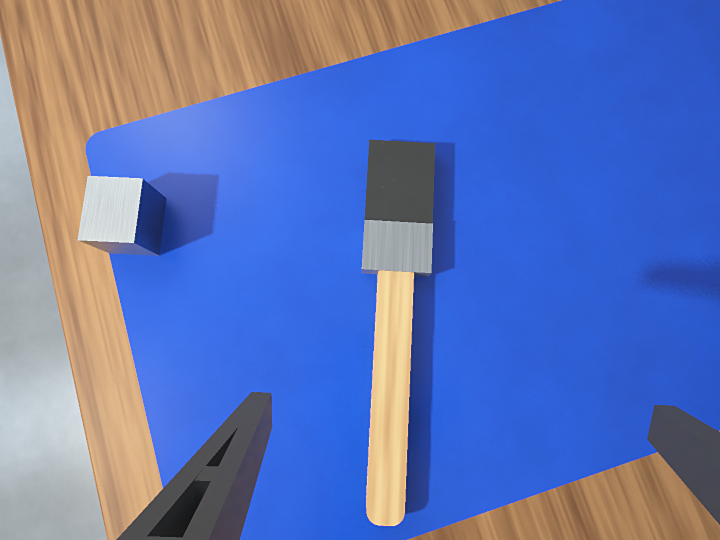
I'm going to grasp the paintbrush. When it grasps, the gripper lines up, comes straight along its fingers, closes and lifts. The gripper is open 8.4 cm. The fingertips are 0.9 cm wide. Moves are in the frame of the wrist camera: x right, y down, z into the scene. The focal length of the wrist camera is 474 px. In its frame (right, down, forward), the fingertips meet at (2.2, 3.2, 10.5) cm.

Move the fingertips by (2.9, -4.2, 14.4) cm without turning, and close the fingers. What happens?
A finger hits the paintbrush on the way in.
